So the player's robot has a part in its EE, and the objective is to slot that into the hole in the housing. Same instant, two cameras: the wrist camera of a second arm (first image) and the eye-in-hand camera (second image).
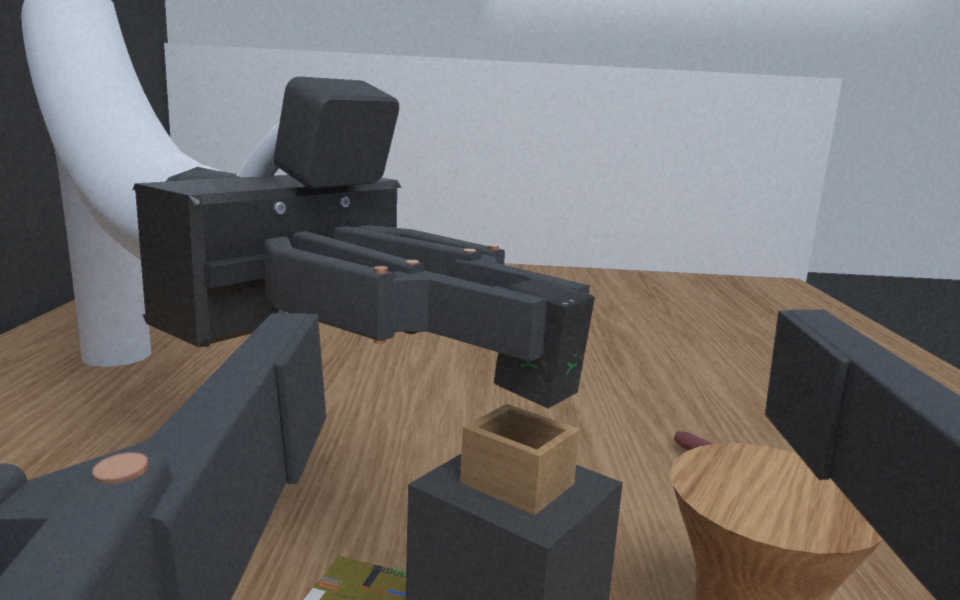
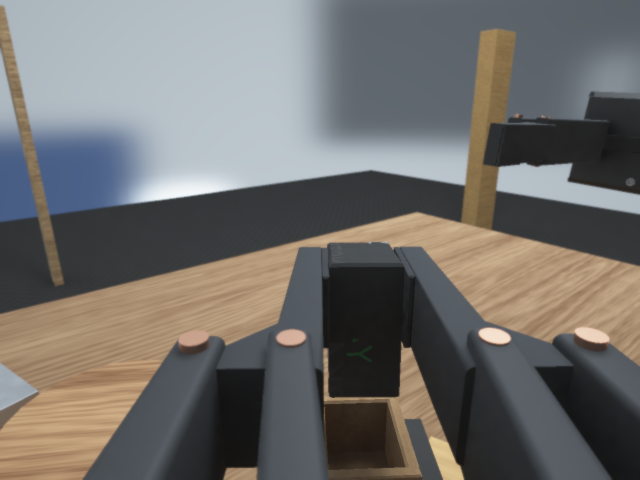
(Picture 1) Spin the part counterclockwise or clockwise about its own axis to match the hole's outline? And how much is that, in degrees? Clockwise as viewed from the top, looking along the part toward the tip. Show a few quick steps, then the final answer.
Across its tip, its midline runs from [510, 378] to [561, 401]
Matched to the hole, that would run from [509, 379] to [562, 401]
So it's rolled about 2° clockwise
=> counterclockwise, 2 degrees
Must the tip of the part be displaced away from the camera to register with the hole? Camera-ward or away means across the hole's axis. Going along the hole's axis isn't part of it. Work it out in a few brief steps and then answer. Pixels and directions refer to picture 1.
Picture 1: tip at [535, 389], hole at [521, 427]
Picture 2: tip at [360, 375], hole at [361, 430]
Let g be the gap along the axis, d the offset away from picture 1's camera, and s the offset to the right in picture 1
s ≈ 3.8 mm
In picture 1 it looks 12.9 mm out along the axis: 0.9 g + 0.43 d = 12.9
In picture 2 it looks 14.3 mm out along the axis: 0.74 g - 0.43 d + 0.52 s = 14.3
Solving: g = 15.4 mm, d = -2.2 mm
=> yes
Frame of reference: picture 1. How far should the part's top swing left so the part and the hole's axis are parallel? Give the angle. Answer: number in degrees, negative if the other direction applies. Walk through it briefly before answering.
Tip at [535, 389]
30 mm back along its center line: [548, 307]
If it were straight, that would be at [541, 305]
The difference has a component of 6.7 px right
At about 3.04 px/mm, that's 6.7 / 3.04 = 2.2 mm
Its top leans asin(2.2 / 30) = 4° that way, so its tip points left
=> 4
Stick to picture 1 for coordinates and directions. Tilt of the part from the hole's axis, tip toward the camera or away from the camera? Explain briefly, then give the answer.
If it were straight, the part would be seen about 67° from end-on
It's seen about 65° from end-on
Its top leans 67 - 65 = 2° toward the camera, so its tip points away from the camera
=> away
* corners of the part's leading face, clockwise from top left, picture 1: [496, 385], [524, 372], [574, 394], [547, 408]
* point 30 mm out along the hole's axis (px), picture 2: [363, 338]
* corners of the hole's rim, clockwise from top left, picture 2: [324, 402], [387, 400], [405, 465], [328, 468]
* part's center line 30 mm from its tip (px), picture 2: [361, 274]
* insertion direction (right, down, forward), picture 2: [0.01, 0.95, 0.31]
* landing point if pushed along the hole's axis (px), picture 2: [358, 419]
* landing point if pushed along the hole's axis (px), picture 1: [532, 430]
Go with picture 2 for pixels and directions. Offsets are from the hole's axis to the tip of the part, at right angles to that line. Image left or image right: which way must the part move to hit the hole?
Image right
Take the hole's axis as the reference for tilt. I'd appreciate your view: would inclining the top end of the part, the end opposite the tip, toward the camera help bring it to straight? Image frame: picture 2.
Yes
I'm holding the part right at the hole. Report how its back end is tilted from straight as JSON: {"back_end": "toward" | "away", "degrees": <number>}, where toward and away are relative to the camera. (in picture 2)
{"back_end": "away", "degrees": 5}
